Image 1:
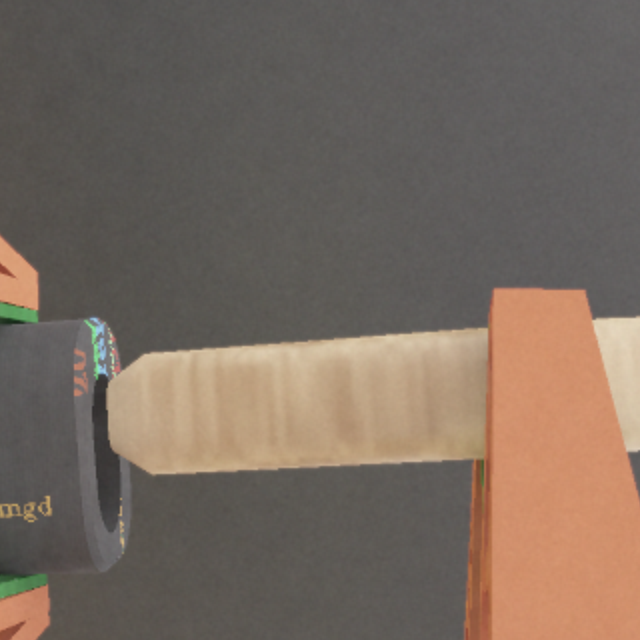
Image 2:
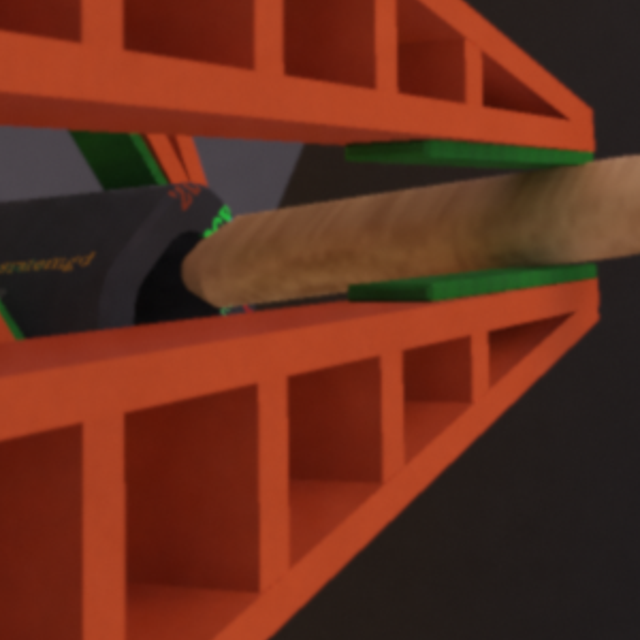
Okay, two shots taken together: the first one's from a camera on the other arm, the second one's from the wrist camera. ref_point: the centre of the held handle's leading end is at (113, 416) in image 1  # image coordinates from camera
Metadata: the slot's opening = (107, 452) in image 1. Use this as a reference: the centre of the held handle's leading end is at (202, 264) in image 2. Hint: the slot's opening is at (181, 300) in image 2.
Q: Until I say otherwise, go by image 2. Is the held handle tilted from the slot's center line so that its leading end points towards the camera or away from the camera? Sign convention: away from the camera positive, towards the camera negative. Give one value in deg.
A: 1

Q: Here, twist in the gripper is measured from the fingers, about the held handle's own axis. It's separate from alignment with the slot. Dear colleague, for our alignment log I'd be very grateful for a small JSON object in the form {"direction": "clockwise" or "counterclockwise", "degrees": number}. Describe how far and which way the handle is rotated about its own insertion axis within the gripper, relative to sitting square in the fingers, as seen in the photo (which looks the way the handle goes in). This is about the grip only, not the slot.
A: {"direction": "counterclockwise", "degrees": 30}

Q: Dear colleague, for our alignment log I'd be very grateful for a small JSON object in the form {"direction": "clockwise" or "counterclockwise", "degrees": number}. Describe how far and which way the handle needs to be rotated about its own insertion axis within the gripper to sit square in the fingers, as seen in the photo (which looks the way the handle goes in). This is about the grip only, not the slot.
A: {"direction": "clockwise", "degrees": 30}

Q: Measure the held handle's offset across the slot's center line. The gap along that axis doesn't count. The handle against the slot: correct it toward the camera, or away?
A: toward the camera

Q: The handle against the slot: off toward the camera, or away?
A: away

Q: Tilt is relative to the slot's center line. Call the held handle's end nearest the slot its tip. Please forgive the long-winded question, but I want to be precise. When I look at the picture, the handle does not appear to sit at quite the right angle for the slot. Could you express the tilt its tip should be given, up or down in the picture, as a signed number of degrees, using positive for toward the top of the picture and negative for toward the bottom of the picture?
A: +3°

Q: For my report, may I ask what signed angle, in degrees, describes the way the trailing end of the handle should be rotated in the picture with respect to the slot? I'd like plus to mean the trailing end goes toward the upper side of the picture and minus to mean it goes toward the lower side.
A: -3°

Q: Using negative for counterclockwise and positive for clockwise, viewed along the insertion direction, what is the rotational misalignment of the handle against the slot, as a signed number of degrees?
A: +8°

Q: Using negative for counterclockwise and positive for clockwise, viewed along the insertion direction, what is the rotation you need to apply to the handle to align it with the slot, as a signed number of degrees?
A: -8°

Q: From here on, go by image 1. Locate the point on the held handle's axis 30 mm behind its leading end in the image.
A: (402, 398)

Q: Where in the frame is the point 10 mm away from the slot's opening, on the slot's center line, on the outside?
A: (198, 447)

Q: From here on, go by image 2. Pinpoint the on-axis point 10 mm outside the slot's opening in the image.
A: (260, 294)

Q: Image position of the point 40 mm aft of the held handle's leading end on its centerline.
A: (527, 219)

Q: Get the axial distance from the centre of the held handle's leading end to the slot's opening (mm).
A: 1.3 mm

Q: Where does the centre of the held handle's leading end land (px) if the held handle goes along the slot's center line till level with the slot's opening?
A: (192, 265)

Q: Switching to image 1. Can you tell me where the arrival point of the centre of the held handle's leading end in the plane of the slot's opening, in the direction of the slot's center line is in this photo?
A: (101, 416)

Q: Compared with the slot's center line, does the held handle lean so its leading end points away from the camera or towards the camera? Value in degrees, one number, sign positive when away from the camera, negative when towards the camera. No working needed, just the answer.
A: 3

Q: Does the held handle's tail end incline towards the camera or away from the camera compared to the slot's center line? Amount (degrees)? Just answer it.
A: towards, 3°
